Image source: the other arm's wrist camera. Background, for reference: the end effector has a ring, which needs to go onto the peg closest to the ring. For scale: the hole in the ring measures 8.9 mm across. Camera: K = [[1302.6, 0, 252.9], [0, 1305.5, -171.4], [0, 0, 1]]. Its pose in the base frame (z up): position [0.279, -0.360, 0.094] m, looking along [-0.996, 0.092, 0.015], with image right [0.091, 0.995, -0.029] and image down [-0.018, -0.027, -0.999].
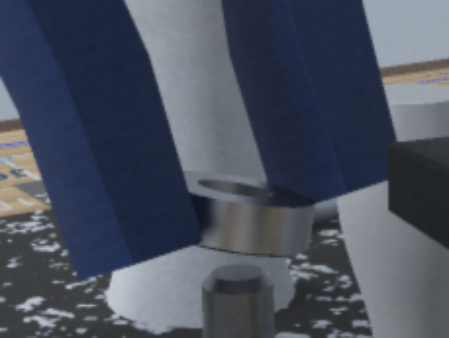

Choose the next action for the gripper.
Swing the ring's rear end 11° to the left and 5° toward the viewer, pivoting on its lower end. Move the ring 1.0 mm to the right. Then guide it straight on.
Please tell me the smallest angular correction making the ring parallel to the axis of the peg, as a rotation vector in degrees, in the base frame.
[11, 5, 0]
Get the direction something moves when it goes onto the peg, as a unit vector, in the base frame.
[0.00, 0.00, -1.00]
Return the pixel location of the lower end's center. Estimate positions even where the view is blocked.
[227, 235]
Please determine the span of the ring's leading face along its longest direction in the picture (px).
162
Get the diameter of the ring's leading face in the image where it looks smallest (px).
32
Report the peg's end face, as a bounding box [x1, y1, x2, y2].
[211, 263, 262, 280]
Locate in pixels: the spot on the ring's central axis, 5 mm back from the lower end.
[234, 191]
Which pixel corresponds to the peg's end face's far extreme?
[236, 263]
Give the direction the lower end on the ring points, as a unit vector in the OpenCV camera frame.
[-0.16, 0.98, -0.11]
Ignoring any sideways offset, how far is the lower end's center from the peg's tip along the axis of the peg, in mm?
4.2 mm
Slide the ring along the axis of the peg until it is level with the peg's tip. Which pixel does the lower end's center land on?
[228, 272]
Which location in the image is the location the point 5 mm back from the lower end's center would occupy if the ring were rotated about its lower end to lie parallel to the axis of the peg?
[226, 192]
